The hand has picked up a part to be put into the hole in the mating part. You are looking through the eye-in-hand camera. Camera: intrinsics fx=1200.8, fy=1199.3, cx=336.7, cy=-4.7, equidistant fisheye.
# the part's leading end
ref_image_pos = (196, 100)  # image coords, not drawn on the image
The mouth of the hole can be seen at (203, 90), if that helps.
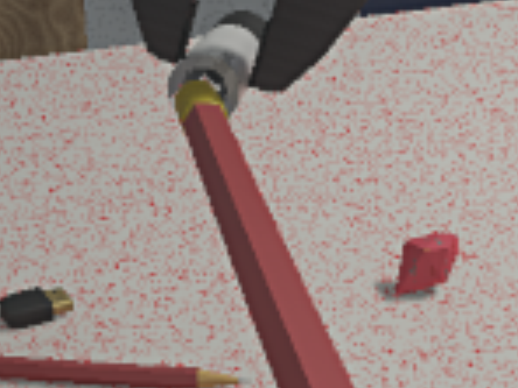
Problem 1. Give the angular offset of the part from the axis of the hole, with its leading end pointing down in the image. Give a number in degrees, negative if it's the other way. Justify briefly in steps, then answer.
Leading end at (196, 100)
50 mm back along its center line: (234, 192)
If it were straight, that would be at (141, 170)
The difference has a component of 24.0 px down in the image
At about 5.68 px/mm, that's 24.0 / 5.68 = 4.2 mm
Its rear end leans asin(4.2 / 50) = 5° that way, so its leading end points up in the image
Answer: -5

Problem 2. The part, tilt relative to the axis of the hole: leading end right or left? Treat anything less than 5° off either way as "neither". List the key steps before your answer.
Leading end at (196, 100)
50 mm back along its center line: (234, 192)
If it were straight, that would be at (141, 170)
The difference has a component of 88.6 px right
At about 5.86 px/mm, that's 88.6 / 5.86 = 15.1 mm
Its rear end leans asin(15.1 / 50) = 18° that way, so its leading end points left
Answer: left

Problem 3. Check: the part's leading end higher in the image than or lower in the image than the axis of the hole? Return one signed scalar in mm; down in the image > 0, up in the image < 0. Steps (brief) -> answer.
Leading end at (196, 100), hole at (203, 90)
Gap along the axis ≈ 8.2 mm
Pushed straight in, it lands at (203, 91)
Its miss has a component of 0.9 px down in the image
Scale that way ≈ 4.56 px/mm
Offset = 0.9 / 4.56 = 0.2 mm
Answer: 0.2
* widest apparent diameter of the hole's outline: 47 px
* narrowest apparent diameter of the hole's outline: 45 px
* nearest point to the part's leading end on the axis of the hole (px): (196, 99)
